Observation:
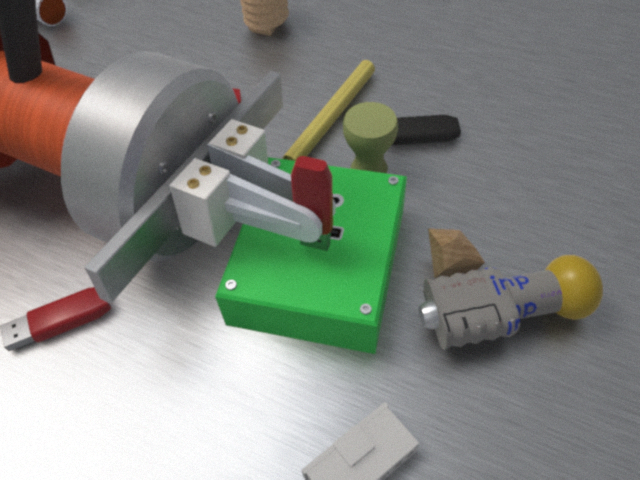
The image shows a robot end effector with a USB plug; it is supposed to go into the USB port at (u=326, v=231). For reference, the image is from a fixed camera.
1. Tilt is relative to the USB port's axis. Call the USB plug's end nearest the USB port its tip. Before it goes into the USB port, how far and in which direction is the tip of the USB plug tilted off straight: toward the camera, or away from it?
3° toward the camera
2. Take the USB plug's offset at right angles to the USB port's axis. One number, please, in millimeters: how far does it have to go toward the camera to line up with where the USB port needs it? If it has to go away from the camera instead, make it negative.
-9.0 mm
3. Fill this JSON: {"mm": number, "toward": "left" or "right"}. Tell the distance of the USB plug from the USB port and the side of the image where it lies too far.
{"mm": 5.0, "toward": "left"}
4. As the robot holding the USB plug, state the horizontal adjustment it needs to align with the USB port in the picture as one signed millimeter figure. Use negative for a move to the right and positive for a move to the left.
-5.0 mm
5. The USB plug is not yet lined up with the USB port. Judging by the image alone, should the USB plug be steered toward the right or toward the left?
Toward the right
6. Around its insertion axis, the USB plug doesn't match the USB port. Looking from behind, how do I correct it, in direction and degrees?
Counter-clockwise by 5°
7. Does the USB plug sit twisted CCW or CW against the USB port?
It sits twisted 5° CW.
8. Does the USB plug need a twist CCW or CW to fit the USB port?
It needs a 5° twist CCW.
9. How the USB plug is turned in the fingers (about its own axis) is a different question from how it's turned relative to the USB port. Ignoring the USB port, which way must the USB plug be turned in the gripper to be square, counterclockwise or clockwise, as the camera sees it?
It must be turned clockwise in the gripper.
